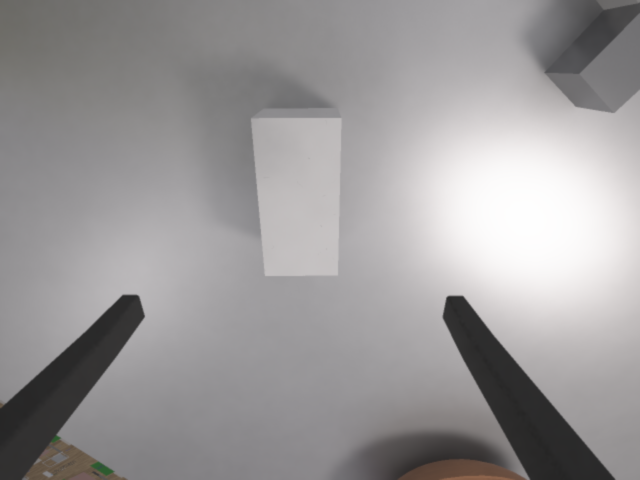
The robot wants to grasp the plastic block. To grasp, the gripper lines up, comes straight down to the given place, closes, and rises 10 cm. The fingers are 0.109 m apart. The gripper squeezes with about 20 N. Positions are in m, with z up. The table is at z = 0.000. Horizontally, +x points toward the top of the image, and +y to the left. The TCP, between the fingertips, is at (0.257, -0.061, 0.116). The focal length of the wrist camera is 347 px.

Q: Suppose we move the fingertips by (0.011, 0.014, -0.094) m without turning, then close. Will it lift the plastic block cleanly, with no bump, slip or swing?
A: Yes.

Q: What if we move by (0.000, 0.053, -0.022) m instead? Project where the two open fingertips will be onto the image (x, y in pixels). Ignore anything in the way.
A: (40, 273) and (300, 273)

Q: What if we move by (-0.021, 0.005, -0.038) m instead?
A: (178, 292) and (402, 293)
